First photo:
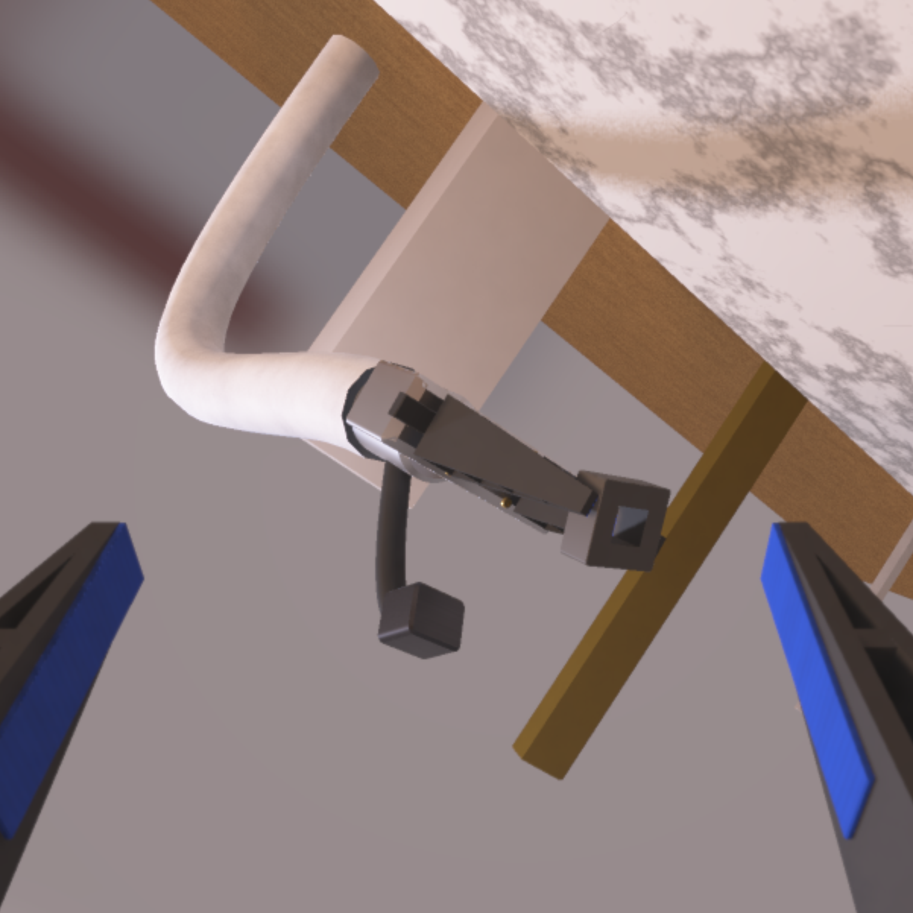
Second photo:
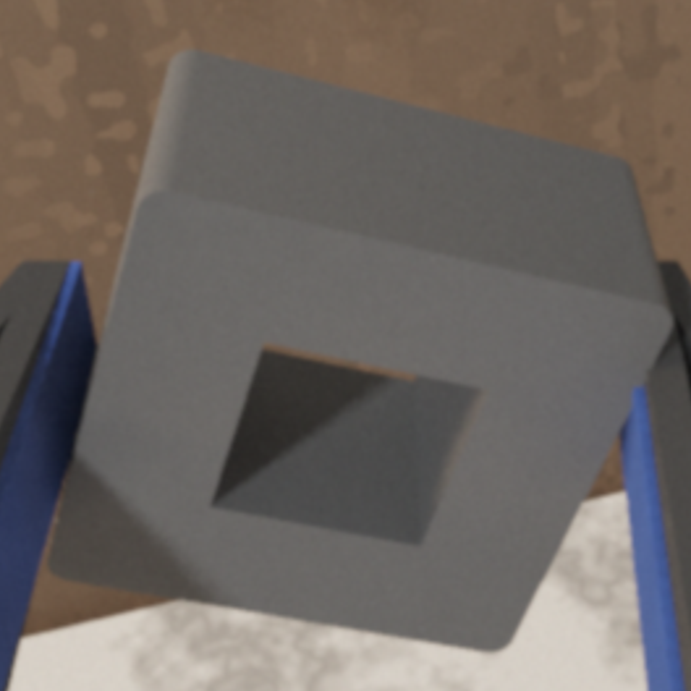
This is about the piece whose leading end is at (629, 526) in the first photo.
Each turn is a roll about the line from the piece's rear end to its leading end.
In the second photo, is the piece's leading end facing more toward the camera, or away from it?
Away

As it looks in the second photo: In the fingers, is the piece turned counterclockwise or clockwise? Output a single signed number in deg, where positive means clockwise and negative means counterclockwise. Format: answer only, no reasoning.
18.4
